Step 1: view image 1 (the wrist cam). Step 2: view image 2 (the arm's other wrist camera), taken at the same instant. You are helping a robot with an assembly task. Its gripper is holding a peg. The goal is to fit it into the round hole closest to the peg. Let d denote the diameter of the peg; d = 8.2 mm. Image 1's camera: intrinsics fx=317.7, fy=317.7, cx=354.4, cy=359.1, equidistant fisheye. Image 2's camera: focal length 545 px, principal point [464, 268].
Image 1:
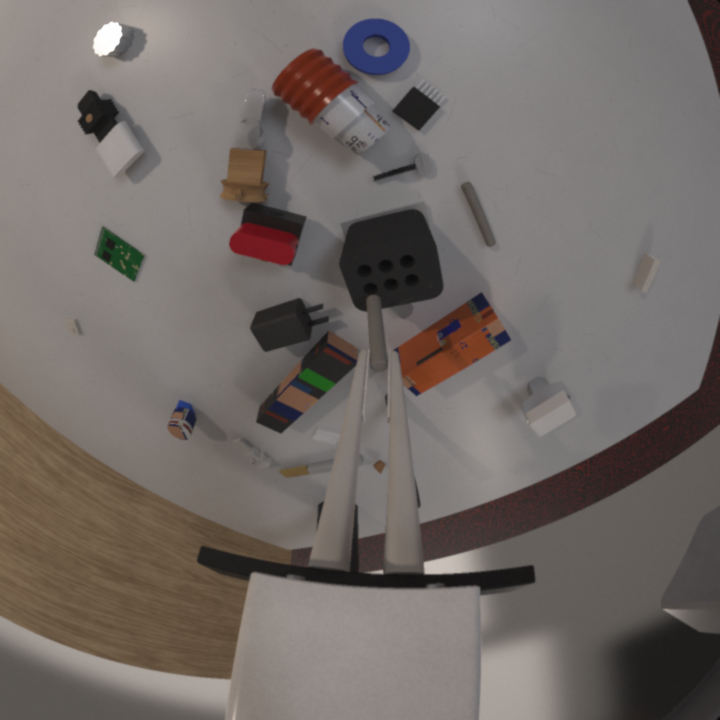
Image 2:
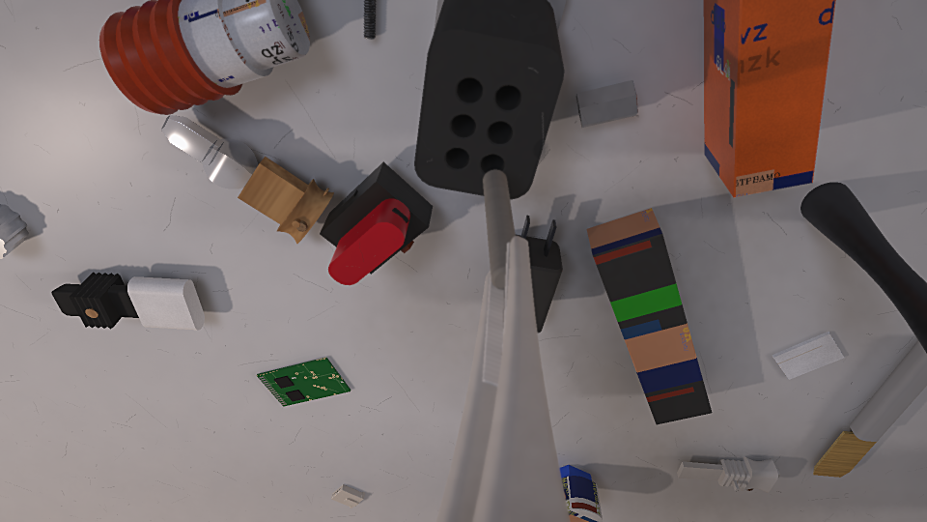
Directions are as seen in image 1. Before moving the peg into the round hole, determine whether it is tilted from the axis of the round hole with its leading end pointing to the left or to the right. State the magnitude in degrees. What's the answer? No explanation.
4 degrees left
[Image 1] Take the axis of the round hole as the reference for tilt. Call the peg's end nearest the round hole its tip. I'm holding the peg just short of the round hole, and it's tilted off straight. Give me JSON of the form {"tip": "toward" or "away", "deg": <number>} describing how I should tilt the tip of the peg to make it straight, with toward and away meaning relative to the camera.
{"tip": "away", "deg": 3}
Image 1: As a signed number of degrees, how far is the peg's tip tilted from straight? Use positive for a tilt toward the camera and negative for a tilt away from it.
+3°
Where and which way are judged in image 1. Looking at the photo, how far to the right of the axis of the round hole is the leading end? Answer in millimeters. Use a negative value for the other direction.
2.0
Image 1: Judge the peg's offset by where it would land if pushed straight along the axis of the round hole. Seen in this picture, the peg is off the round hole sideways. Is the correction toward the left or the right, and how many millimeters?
Toward the left, 2.0 mm
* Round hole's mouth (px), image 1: [370, 289]
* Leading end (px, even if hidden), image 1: [373, 299]
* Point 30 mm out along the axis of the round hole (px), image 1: [369, 317]
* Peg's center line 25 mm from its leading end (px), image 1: [376, 327]
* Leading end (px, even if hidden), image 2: [494, 179]
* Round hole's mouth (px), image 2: [492, 165]
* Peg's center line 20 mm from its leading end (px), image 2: [498, 211]
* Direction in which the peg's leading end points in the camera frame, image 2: [-0.02, -0.63, 0.77]
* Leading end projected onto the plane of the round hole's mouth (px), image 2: [495, 161]
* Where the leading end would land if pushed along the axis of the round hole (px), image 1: [373, 289]
